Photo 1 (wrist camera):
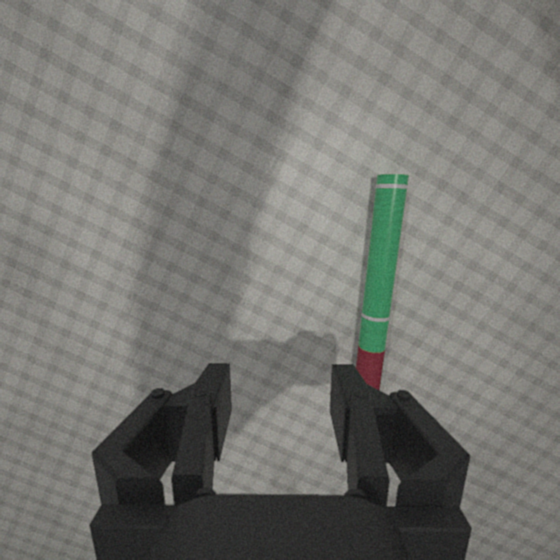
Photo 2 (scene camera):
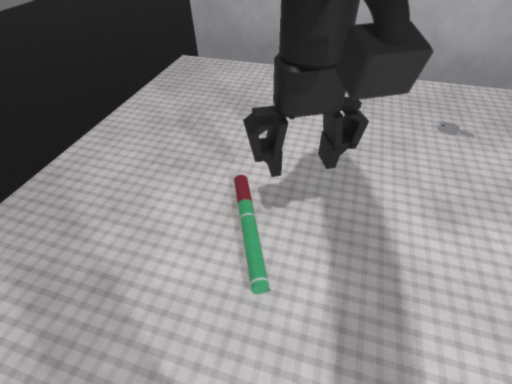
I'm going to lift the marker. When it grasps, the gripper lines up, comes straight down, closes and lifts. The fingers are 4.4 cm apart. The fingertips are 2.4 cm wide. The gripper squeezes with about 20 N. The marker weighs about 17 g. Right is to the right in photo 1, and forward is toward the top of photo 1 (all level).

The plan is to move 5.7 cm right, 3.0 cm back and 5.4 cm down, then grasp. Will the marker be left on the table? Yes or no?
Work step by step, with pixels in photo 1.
Open fingertips: [335, 377] and [403, 377]
Their height above the table: 0.6 cm
Way in: clear.
The fingers overlap it by 1.0 cm from their tips.
Width at the pads: 1.5 cm
Once gripped, the pads press on it head-on.
Weight: about 17 g
Center of mass: [377, 300], 5.3 cm horizontally from the middle of where it's gripped
The pads can hold that.
Answer: No
